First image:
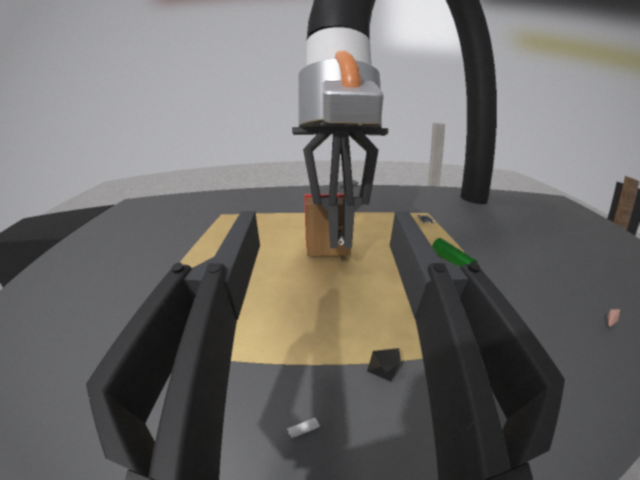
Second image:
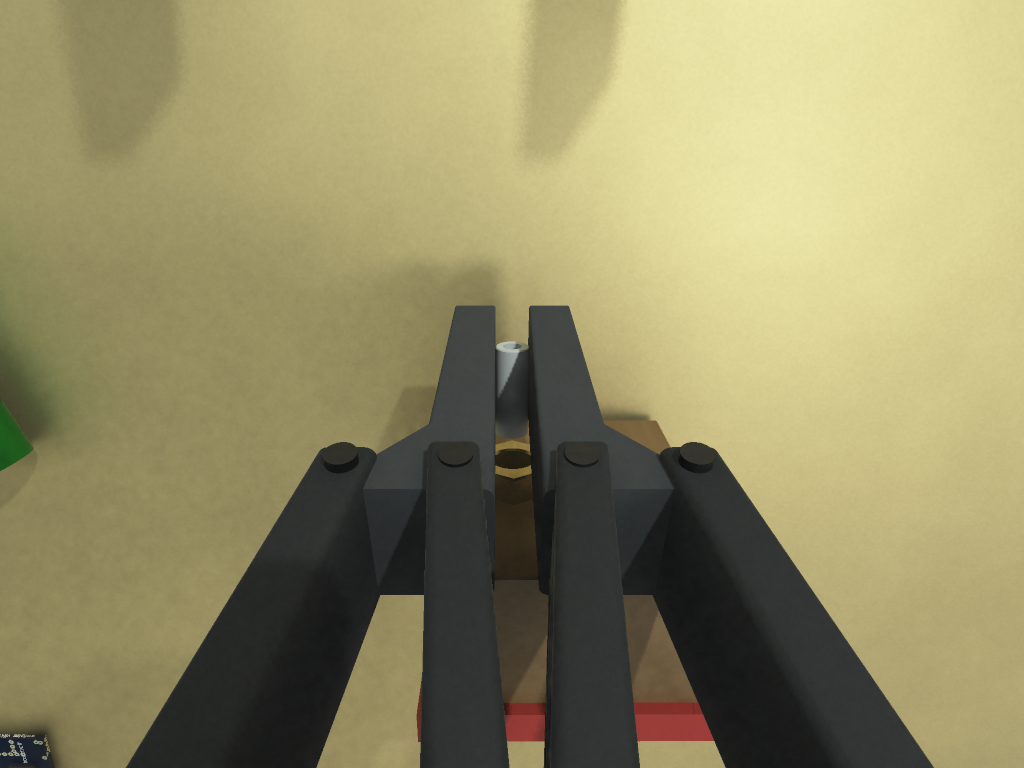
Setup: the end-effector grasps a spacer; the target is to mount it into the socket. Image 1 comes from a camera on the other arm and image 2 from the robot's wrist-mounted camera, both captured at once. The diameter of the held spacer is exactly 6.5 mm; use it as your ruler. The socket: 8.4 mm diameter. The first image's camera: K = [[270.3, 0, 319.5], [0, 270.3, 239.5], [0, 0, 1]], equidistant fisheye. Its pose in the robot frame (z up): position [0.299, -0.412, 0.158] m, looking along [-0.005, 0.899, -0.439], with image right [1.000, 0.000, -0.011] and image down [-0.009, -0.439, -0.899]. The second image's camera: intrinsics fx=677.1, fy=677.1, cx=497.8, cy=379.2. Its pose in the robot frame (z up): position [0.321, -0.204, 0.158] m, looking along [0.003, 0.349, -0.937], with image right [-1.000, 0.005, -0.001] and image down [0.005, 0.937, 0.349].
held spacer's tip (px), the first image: (339, 235)
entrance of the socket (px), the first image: (339, 233)
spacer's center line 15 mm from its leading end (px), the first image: (340, 241)
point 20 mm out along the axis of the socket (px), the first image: (340, 241)
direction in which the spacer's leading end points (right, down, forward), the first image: [0.01, -0.44, 0.90]
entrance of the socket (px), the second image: (513, 458)
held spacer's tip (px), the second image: (511, 431)
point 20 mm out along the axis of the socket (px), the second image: (513, 365)
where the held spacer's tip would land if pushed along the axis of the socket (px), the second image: (511, 460)
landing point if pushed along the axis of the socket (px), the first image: (339, 232)
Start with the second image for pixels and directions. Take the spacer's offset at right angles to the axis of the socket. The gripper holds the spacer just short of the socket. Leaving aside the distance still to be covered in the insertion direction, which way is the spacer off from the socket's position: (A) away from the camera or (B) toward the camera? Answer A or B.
B
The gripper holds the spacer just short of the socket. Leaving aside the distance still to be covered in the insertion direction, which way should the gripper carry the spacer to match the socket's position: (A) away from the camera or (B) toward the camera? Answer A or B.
A
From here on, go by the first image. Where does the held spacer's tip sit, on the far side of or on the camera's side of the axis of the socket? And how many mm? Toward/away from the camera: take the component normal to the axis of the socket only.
camera's side, 0.8 mm
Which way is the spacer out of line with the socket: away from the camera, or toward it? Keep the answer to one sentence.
It is out of line toward the camera.
